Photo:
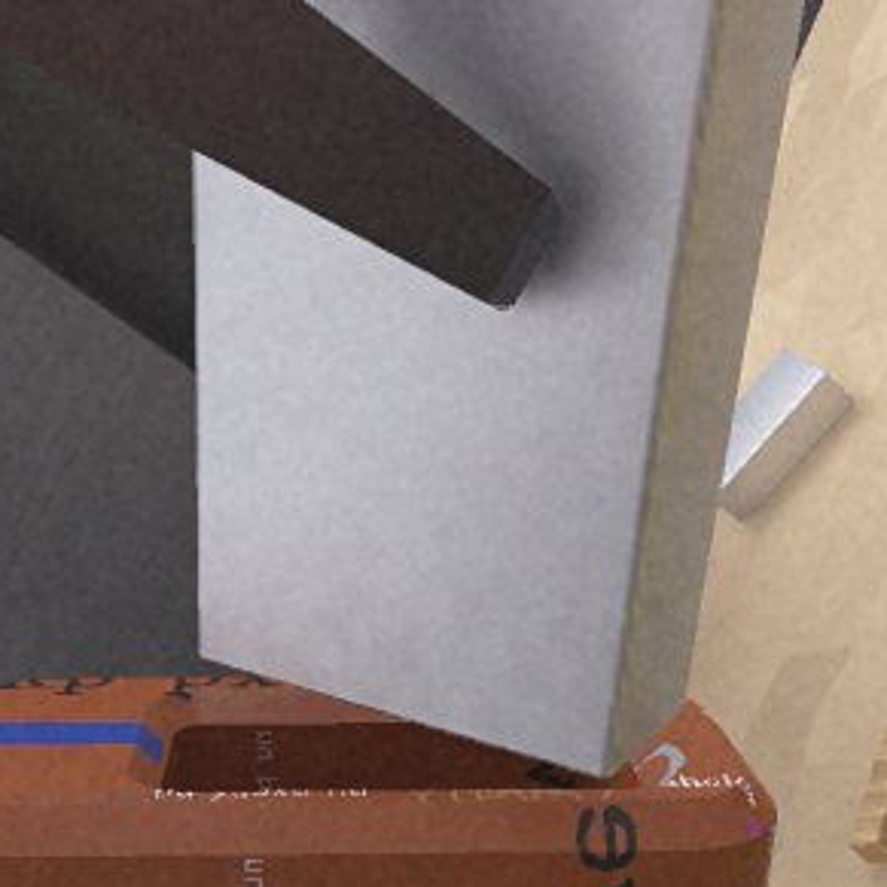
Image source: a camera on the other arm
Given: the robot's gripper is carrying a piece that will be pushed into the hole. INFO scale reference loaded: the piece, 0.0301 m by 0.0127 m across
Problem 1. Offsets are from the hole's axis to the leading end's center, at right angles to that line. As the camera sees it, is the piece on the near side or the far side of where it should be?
the near side

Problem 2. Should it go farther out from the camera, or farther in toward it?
Farther out from the camera, 4.4 mm.

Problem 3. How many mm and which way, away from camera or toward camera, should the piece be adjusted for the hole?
4.4 mm away from the camera.

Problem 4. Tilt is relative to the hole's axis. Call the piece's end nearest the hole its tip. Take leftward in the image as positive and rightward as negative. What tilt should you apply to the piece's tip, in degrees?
-2°

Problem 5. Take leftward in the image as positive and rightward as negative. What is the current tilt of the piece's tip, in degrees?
2°

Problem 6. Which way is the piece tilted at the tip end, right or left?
Left

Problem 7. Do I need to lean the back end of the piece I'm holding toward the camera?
No.

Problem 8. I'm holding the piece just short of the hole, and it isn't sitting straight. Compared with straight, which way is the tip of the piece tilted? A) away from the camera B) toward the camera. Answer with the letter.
A

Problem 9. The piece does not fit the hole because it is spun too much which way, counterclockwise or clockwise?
clockwise

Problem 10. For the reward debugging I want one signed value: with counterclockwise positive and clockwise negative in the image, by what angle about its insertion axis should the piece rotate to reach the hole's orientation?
34°

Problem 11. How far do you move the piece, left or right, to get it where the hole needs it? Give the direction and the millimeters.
2.4 mm left

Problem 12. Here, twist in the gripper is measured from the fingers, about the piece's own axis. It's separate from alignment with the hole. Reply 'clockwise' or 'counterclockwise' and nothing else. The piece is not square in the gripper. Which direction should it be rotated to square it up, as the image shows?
counterclockwise

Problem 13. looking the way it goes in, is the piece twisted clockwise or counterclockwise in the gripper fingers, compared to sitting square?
clockwise
